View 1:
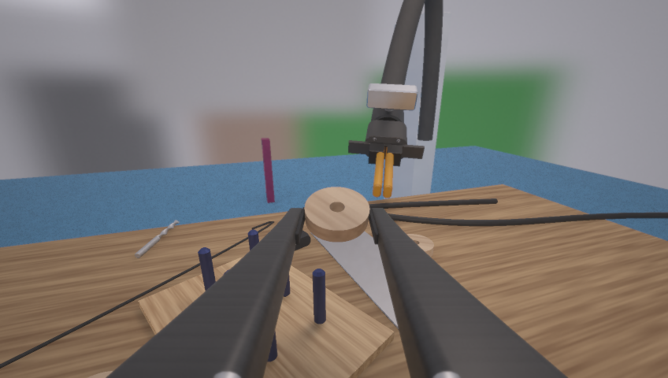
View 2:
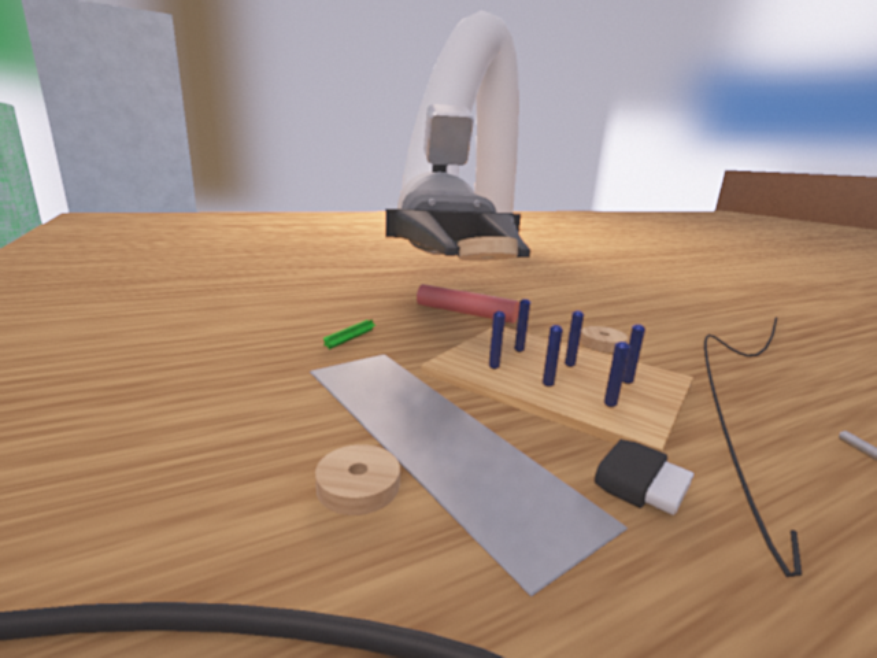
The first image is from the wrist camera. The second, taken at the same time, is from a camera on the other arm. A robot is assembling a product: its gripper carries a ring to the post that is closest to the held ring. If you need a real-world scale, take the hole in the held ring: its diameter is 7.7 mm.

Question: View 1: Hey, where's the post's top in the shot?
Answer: (318, 270)
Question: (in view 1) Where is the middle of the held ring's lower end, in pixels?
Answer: (336, 218)
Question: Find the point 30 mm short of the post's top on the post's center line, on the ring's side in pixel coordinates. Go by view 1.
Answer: (317, 221)
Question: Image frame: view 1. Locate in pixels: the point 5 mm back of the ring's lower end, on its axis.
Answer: (336, 211)
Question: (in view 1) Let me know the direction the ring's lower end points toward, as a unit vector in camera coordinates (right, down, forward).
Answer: [-0.03, 0.77, 0.64]
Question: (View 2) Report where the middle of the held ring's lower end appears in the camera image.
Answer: (487, 257)
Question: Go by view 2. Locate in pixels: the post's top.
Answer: (499, 311)
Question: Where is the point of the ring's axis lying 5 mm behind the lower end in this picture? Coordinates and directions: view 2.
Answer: (487, 248)
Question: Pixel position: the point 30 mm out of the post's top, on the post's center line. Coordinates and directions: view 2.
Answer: (505, 260)
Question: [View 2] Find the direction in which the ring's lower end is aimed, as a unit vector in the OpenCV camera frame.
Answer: [0.03, 1.00, 0.02]
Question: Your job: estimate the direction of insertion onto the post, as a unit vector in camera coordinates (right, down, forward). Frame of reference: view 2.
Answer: [-0.05, 0.94, 0.35]
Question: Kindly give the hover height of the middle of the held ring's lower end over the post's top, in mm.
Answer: 31
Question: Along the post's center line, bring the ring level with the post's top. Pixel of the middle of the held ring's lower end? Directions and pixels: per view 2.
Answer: (482, 311)
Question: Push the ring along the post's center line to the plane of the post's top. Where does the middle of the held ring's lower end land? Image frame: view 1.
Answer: (336, 270)
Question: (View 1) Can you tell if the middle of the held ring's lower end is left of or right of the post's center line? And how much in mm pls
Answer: 10 mm right
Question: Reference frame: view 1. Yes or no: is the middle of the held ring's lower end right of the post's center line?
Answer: yes
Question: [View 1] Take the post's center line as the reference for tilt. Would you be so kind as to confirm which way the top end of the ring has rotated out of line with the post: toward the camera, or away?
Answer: Toward
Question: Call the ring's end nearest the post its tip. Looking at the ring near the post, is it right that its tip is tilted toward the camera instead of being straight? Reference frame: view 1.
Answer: No
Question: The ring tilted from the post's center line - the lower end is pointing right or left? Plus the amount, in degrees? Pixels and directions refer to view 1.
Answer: 1° left
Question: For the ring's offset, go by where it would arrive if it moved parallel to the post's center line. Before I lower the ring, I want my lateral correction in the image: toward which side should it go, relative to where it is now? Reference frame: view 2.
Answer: The right.
